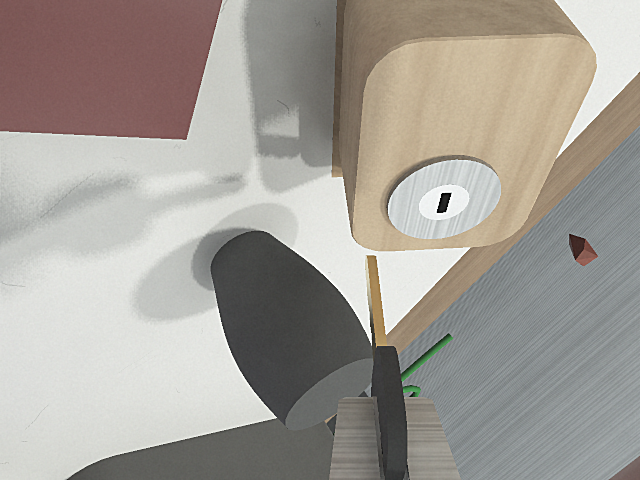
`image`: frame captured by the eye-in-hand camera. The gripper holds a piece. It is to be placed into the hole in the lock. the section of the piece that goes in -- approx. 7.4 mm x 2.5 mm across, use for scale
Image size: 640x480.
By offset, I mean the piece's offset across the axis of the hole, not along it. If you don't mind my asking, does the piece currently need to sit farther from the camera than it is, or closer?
closer
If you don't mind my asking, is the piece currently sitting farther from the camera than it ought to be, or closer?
farther
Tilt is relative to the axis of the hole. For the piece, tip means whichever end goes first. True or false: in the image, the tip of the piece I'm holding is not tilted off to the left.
True
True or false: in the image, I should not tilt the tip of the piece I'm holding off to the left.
False
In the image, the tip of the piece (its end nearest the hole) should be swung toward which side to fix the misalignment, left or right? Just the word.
left
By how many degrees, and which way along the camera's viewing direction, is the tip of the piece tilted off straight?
9° away from the camera
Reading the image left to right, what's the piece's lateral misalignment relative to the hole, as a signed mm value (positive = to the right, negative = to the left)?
-22.5 mm
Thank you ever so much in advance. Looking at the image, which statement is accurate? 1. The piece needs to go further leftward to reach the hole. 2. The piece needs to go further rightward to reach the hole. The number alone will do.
2
